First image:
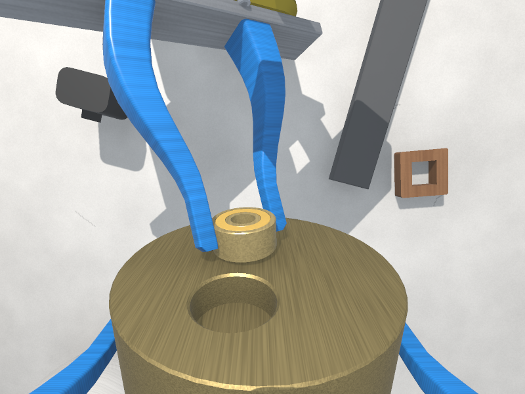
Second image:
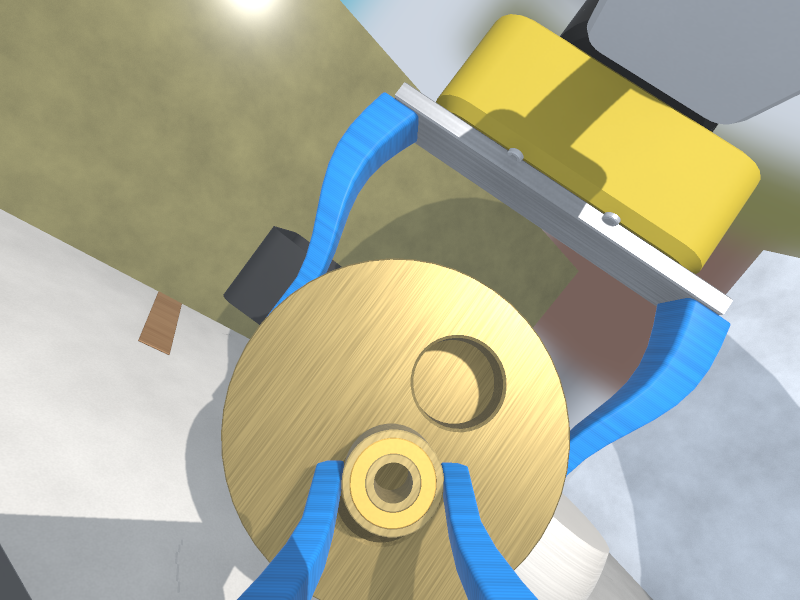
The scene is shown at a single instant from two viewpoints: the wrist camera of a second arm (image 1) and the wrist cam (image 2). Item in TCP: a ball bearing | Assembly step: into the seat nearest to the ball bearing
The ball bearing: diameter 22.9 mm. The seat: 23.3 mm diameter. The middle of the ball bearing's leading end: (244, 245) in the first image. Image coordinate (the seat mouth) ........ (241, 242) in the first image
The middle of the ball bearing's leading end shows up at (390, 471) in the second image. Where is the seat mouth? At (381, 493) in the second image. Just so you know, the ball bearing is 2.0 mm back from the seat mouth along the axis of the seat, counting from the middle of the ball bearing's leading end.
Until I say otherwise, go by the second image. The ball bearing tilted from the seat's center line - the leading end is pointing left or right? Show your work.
Leading end at (390, 471)
10 mm back along its center line: (393, 482)
If it were straight, that would be at (390, 482)
The difference has a component of 2.9 px right
At about 4.49 px/mm, that's 2.9 / 4.49 = 0.6 mm
Its rear end leans asin(0.6 / 10) = 3° that way, so its leading end points left
Final answer: Left
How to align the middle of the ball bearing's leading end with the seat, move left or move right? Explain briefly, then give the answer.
Leading end at (390, 471), seat at (381, 493)
Gap along the axis ≈ 2.0 mm
Pushed straight in, it lands at (390, 469)
Its miss has a component of 9.5 px right
Scale that way ≈ 4.0 px/mm
Offset = 9.5 / 4.0 = 2.4 mm
Final answer: Left
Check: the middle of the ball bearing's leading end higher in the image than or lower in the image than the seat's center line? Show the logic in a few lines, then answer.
Leading end at (390, 471), seat at (381, 493)
Gap along the axis ≈ 2.0 mm
Pushed straight in, it lands at (390, 469)
Its miss has a component of 24.6 px up in the image
Scale that way ≈ 4.19 px/mm
Offset = 24.6 / 4.19 = 5.9 mm
Final answer: Higher
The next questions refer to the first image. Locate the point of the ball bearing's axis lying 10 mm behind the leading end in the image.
(243, 219)
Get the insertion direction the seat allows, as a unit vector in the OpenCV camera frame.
[-0.01, 0.95, 0.30]
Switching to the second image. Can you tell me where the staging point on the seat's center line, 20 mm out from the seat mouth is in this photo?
(378, 523)
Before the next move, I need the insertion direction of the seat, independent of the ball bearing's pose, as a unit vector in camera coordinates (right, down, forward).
[0.00, 0.14, 0.99]
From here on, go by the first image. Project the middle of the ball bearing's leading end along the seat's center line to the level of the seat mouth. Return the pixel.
(244, 250)
